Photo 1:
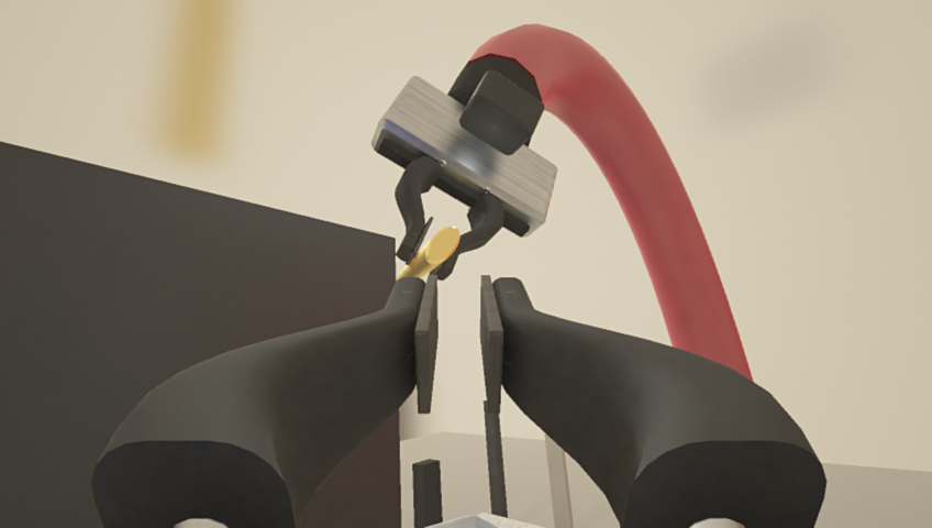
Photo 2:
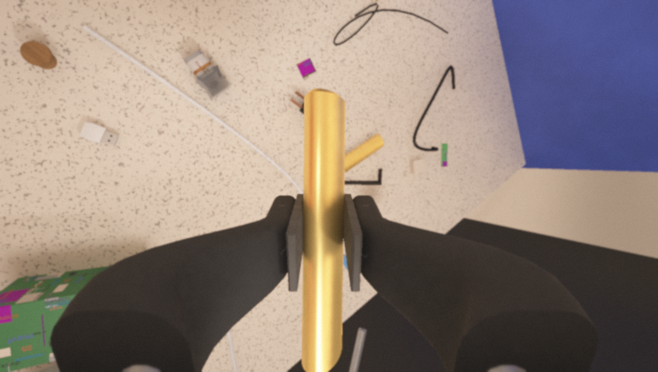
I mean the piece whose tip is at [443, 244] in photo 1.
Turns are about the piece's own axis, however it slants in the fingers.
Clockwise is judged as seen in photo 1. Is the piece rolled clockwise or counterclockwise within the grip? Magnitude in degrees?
Clockwise, 14°
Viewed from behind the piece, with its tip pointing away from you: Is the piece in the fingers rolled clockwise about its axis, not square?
No
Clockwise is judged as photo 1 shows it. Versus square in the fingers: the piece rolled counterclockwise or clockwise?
Clockwise
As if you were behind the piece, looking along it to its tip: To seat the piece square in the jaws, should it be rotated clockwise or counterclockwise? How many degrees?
Clockwise, 14°
